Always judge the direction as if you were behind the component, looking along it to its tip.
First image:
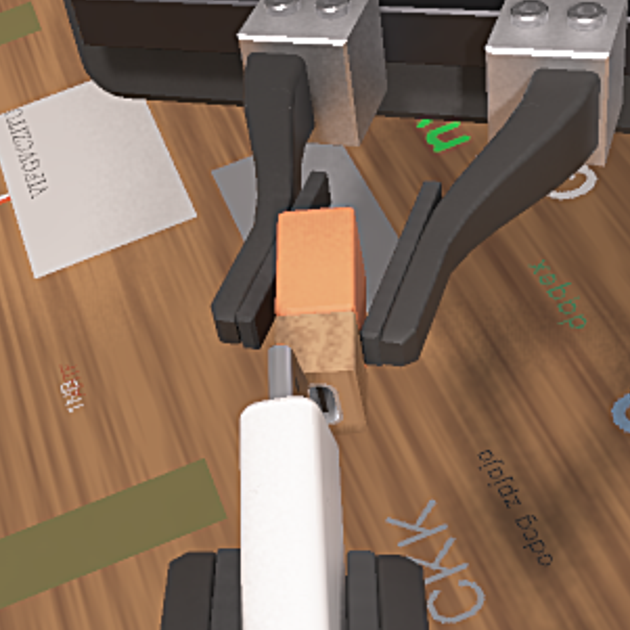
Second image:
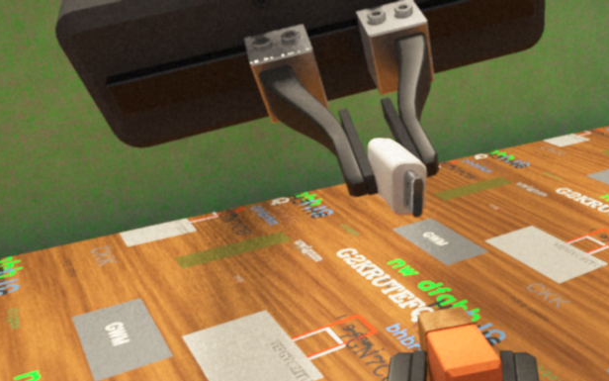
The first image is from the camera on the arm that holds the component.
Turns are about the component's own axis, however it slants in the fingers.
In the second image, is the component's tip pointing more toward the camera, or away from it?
Toward

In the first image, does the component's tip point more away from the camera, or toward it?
Away

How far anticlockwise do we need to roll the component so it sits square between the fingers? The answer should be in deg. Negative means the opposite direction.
-16
